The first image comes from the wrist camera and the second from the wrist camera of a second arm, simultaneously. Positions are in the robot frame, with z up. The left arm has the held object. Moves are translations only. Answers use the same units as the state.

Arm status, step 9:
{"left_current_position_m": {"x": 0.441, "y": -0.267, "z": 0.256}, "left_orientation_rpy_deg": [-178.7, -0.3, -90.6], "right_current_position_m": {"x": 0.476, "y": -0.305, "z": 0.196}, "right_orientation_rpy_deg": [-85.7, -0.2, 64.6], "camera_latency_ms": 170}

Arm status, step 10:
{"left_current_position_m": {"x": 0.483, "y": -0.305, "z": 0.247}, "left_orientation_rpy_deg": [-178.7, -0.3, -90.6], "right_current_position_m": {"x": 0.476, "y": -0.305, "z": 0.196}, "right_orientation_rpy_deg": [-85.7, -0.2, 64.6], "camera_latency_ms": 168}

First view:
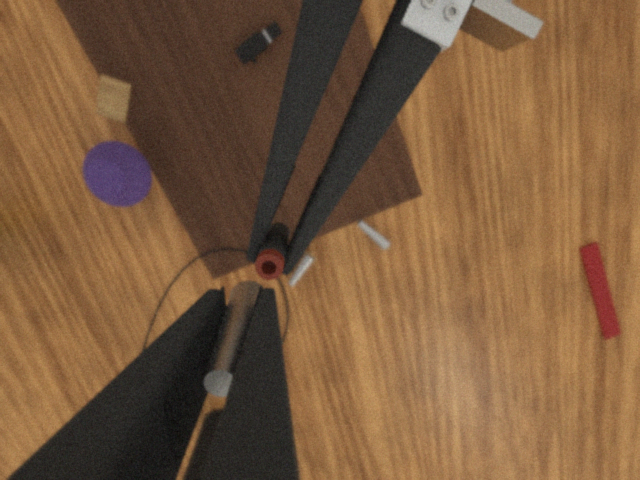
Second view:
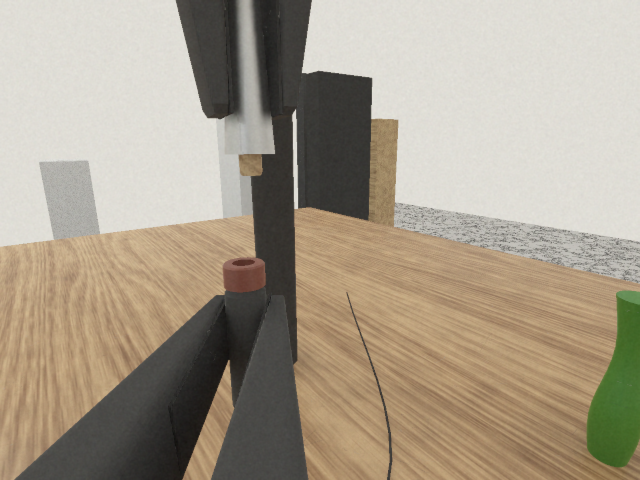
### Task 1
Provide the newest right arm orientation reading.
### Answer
[-85.7, -0.2, 64.6]
